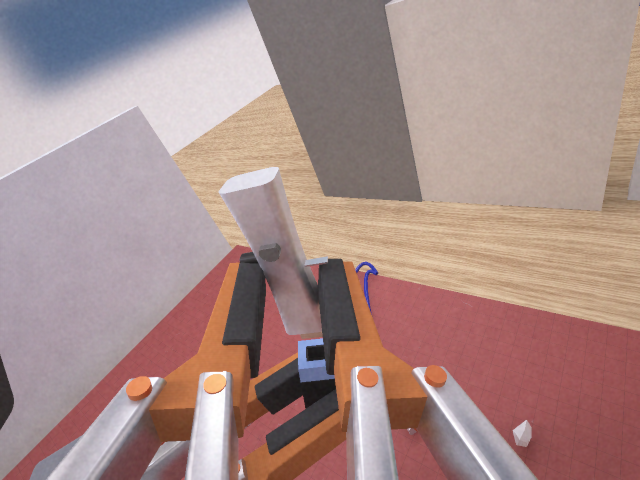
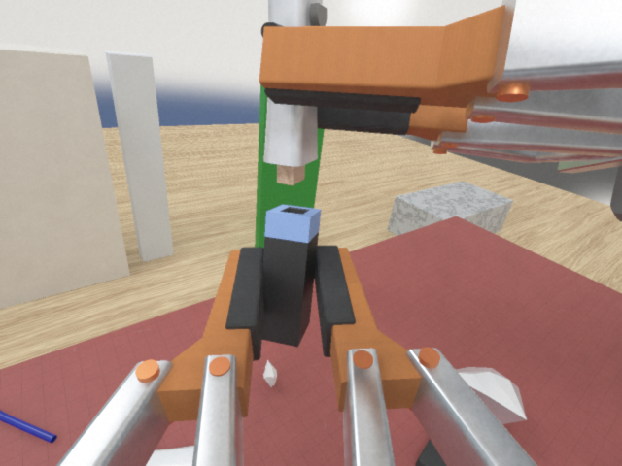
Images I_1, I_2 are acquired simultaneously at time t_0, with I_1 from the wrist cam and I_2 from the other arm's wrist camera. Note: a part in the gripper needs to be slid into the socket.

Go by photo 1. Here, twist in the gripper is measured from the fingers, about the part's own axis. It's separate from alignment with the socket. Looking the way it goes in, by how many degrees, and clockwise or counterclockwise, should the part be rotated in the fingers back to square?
It should be rotated 10° counterclockwise back to square.
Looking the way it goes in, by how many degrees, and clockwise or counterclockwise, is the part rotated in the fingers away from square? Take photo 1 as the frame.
It's rotated 10° clockwise away from square.
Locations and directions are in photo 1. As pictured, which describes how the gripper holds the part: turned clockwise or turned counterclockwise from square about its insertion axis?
It's held turned clockwise from square.
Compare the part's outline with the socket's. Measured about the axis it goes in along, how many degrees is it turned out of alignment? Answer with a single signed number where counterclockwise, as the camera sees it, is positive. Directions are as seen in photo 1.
-10 degrees
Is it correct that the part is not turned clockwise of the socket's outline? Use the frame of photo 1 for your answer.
No
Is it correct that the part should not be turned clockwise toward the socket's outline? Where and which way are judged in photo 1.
Yes
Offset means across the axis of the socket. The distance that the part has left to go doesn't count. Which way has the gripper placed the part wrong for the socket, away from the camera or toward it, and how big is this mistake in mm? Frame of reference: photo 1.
Away from the camera, 1.9 mm.
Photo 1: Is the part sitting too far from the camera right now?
Yes
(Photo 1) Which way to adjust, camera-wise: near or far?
Near.
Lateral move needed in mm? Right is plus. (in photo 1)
1.3 mm
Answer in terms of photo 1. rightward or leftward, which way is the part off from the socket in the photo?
leftward
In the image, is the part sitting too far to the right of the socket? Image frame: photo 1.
No
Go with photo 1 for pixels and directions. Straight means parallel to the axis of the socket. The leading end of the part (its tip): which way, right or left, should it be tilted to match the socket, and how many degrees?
Left, 11°
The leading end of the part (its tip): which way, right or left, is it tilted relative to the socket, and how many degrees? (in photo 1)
Right, 11°
